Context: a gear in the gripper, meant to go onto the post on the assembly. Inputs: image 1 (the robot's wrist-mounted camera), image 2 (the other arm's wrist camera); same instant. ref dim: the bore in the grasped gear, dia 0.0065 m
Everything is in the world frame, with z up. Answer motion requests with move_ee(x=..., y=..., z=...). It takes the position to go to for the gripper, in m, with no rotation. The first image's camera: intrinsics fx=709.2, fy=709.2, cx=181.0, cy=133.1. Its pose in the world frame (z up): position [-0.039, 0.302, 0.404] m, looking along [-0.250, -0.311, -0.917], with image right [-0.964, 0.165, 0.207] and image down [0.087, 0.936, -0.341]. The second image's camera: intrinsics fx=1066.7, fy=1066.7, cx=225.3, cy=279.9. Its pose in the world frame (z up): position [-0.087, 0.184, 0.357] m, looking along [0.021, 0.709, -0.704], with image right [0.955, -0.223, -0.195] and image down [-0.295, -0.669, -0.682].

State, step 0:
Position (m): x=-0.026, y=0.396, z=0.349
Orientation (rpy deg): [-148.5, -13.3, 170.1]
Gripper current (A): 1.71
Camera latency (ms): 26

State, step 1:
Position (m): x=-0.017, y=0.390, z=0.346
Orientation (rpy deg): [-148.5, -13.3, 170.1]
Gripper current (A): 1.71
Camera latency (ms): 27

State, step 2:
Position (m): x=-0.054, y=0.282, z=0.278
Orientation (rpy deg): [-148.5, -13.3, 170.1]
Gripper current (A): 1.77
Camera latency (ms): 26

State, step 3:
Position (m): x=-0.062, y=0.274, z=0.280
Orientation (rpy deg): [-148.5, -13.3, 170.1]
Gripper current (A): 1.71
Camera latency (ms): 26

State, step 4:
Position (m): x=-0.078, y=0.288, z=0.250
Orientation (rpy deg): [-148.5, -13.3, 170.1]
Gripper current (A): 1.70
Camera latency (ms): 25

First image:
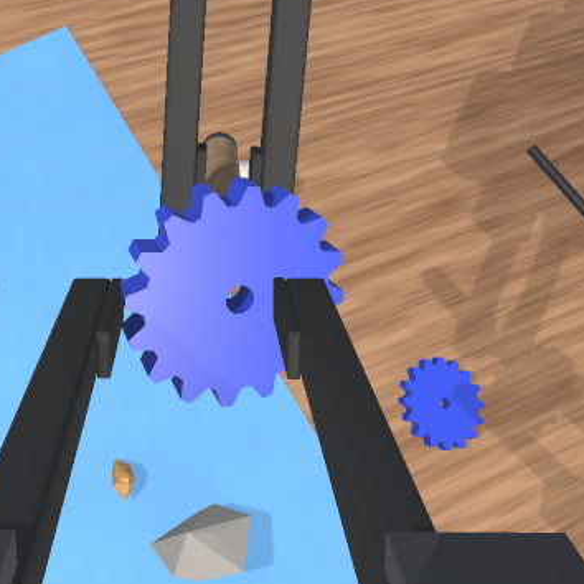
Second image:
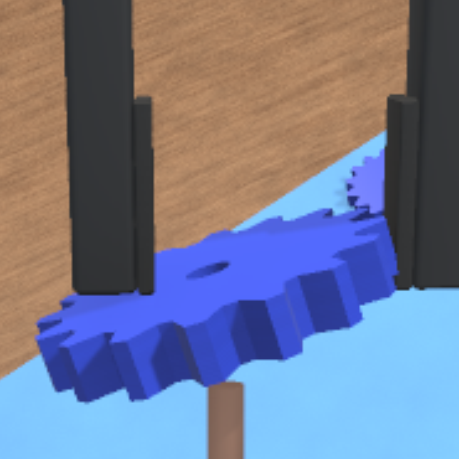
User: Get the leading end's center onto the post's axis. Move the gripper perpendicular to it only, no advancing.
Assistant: move_ee(x=-0.078, y=0.286, z=0.251)
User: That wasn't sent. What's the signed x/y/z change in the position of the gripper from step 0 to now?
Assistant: x=-0.052, y=-0.108, z=-0.099
